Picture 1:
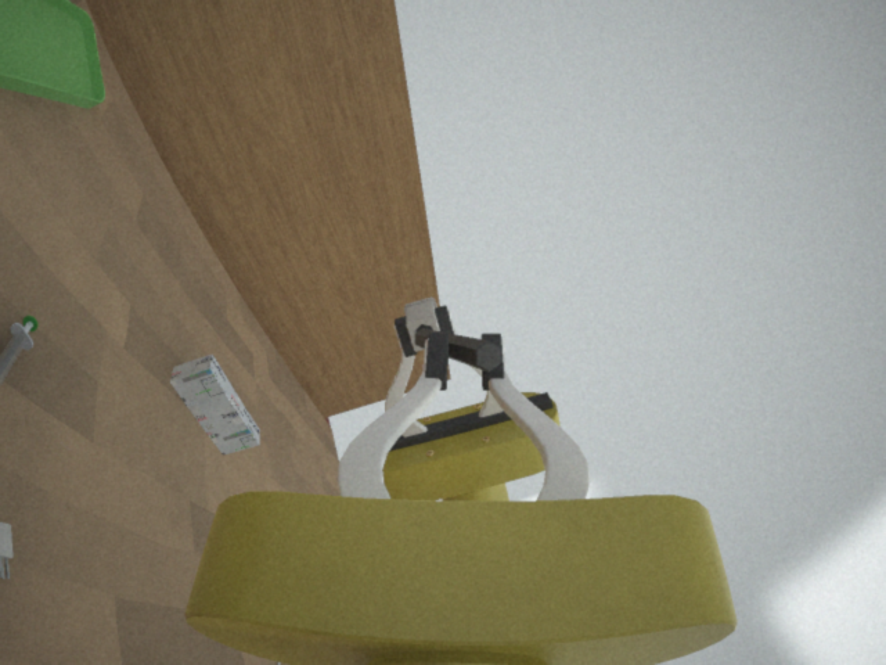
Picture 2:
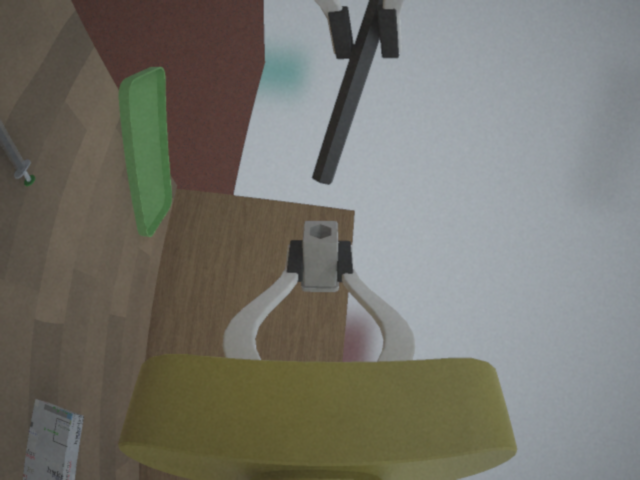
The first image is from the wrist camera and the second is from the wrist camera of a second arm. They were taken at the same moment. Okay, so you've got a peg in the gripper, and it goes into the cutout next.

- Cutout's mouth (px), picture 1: [424, 333]
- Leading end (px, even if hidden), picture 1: [423, 338]
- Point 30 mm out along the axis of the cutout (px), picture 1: [426, 355]
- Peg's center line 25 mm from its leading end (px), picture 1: [436, 342]
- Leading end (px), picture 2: [321, 181]
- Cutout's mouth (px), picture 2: [320, 231]
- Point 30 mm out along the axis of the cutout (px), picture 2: [321, 172]
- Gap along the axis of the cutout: 22.9 mm
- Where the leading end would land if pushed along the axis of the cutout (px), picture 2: [321, 223]
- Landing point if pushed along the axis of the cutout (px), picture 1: [421, 323]

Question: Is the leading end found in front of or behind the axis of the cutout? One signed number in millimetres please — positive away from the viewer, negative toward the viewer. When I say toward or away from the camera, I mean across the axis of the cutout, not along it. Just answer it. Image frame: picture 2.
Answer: 6.0

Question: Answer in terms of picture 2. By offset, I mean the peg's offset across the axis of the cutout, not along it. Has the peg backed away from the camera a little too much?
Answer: Yes

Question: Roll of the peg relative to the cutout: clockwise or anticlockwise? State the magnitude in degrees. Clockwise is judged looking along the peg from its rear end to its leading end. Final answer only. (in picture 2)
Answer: Clockwise, 15 degrees

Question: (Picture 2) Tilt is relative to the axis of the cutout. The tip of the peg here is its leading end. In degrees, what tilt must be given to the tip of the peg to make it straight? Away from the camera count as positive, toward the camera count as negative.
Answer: +13°

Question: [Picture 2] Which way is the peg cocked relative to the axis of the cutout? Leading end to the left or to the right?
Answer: Left
